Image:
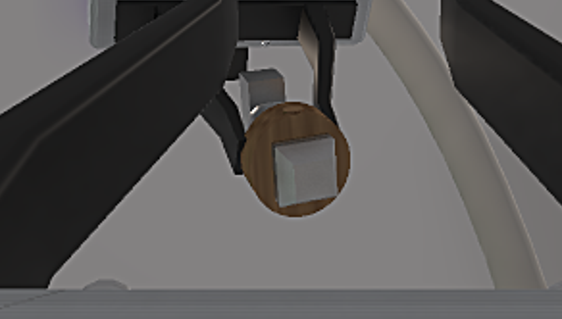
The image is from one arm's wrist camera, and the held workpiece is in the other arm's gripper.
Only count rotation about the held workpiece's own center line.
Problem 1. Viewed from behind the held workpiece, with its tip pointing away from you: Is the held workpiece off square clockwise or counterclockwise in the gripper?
Clockwise

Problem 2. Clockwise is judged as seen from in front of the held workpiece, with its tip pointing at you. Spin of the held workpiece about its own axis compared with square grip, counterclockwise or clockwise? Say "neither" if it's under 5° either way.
Counterclockwise

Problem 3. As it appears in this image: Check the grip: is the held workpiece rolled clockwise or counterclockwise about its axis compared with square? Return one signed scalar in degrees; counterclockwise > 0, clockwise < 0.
7
